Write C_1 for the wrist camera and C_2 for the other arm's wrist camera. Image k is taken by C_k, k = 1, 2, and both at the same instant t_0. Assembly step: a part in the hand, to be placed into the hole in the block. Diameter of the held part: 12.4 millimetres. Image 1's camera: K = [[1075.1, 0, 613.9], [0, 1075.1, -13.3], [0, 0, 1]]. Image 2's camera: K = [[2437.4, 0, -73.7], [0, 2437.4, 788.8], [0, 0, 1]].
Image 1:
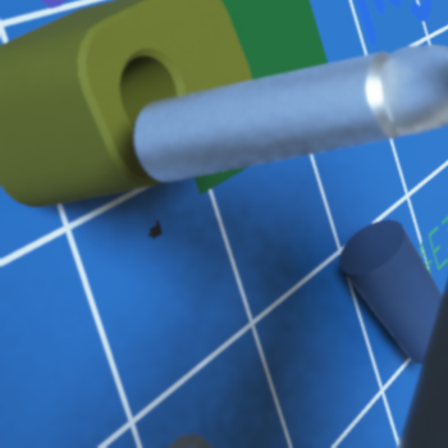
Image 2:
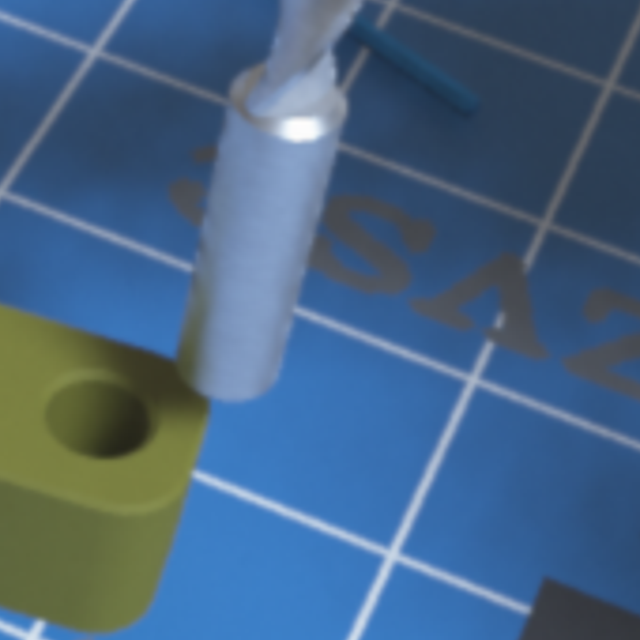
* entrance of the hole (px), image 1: [154, 92]
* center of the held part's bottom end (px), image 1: [156, 142]
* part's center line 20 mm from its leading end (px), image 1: [271, 119]
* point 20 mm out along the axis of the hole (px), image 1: [255, 70]
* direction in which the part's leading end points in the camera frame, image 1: [-0.94, 0.21, 0.25]
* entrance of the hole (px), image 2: [99, 413]
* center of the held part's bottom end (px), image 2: [224, 371]
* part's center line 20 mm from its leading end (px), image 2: [255, 241]
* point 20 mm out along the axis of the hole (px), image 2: [127, 292]
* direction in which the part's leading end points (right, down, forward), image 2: [-0.07, 0.59, 0.81]
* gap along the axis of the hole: 8.5 mm
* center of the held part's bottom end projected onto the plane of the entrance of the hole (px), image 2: [210, 420]
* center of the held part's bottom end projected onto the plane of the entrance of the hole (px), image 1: [112, 151]
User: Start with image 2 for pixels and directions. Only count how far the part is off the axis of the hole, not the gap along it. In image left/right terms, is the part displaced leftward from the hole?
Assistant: No
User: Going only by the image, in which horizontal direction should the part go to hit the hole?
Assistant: Leftward
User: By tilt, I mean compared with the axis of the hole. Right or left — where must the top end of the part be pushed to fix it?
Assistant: It must be pushed to the right.
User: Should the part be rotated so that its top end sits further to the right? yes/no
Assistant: yes
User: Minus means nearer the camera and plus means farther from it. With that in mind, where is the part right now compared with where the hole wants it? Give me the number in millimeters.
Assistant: +3.5 mm
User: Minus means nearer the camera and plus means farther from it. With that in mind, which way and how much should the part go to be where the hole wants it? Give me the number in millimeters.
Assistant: -3.5 mm
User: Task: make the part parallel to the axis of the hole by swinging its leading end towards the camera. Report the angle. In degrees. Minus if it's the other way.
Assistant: -1
